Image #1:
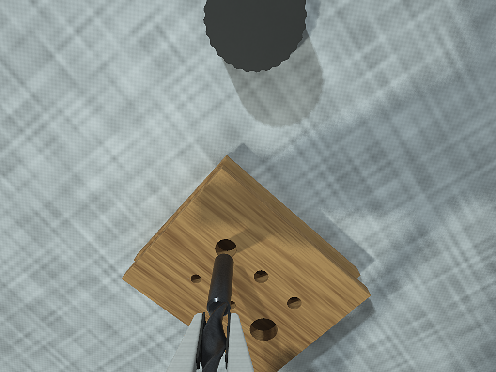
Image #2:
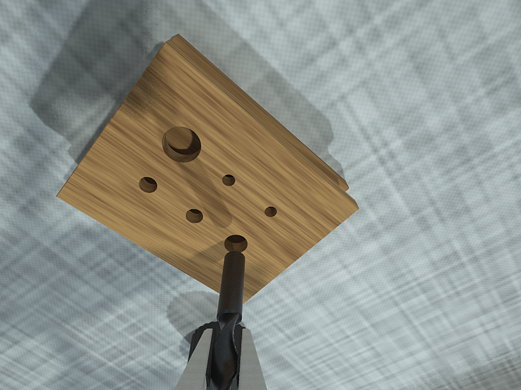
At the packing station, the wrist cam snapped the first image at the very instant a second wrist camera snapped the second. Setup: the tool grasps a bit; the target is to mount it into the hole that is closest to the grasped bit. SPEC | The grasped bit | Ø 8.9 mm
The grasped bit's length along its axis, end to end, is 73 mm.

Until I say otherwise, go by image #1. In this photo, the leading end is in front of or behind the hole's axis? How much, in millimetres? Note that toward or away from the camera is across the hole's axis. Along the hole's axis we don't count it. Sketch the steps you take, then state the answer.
Image #1: leading end at (224, 261), hole at (226, 248)
Image #2: leading end at (234, 257), hole at (235, 244)
Let g be the gap along the axis, d the offset away from image #1's camera, and s the offset to the right in image #1
s ≈ 0.1 mm
In image #1 it looks 5.5 mm out along the axis: 0.5 g + 0.87 d = 5.5
In image #2 it looks 5.8 mm out along the axis: 0.62 g - 0.78 d - 0.07 s = 5.8
Solving: g = 10.1 mm, d = 0.5 mm
=> Behind, 0.5 mm
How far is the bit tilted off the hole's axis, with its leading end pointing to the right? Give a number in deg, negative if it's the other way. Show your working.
Leading end at (224, 261)
50 mm back along its center line: (213, 345)
If it were straight, that would be at (210, 344)
The difference has a component of 3.6 px to the right
At about 3.12 px/mm, that's 3.6 / 3.12 = 1.2 mm
Its back end leans asin(1.2 / 50) = 1° that way, so its leading end points to the left
=> -1
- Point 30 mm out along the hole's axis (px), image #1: (219, 286)
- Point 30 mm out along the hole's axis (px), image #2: (232, 293)
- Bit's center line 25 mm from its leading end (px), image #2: (230, 302)
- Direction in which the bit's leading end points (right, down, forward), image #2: [0.00, -0.50, 0.86]
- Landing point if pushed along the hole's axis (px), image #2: (235, 243)
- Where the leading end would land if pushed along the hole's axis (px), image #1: (226, 250)
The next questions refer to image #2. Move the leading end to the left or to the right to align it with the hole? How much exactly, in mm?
Right, 0.1 mm
